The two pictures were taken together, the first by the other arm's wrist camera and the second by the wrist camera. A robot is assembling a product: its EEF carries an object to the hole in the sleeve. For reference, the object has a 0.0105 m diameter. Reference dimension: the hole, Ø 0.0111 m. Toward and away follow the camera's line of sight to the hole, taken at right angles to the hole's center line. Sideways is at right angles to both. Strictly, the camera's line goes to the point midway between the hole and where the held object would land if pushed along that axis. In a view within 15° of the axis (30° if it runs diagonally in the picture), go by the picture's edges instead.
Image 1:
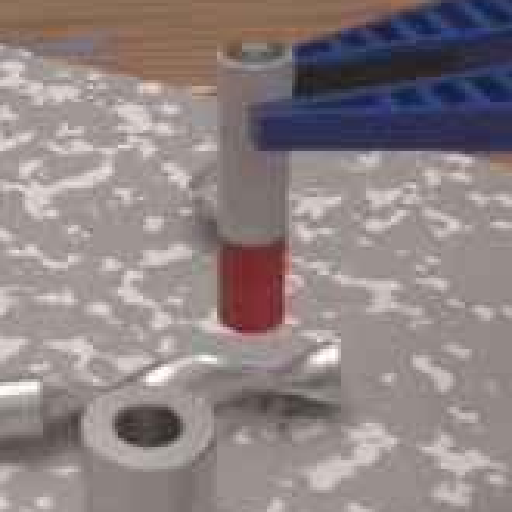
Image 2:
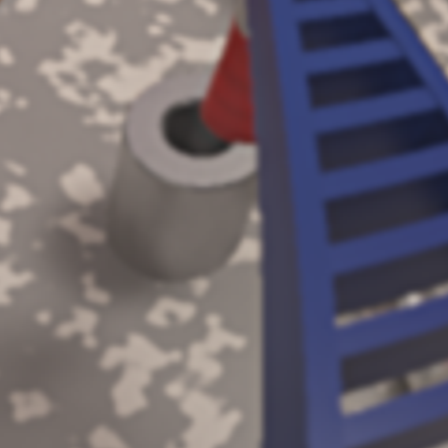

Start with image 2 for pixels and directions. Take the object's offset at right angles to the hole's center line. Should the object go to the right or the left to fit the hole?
It should go to the left.

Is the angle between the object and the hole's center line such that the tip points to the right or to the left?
left

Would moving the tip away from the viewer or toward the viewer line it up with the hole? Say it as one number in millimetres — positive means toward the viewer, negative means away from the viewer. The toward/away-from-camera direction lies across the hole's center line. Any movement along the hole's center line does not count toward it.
-15.2

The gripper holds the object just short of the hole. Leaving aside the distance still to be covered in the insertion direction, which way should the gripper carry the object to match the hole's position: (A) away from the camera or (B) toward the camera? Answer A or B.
A

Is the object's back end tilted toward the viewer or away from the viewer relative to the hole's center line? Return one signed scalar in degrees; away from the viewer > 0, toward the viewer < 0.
+3.1
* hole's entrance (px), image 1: [149, 424]
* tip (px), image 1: [251, 319]
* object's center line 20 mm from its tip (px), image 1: [253, 204]
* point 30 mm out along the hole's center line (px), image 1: [149, 277]
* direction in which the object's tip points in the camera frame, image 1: [0.08, 0.80, 0.60]
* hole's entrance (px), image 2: [200, 127]
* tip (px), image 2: [241, 115]
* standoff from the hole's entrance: 21.3 mm
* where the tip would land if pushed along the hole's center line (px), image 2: [212, 213]
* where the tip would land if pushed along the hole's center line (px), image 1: [245, 421]

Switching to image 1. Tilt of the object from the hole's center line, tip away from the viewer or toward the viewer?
toward
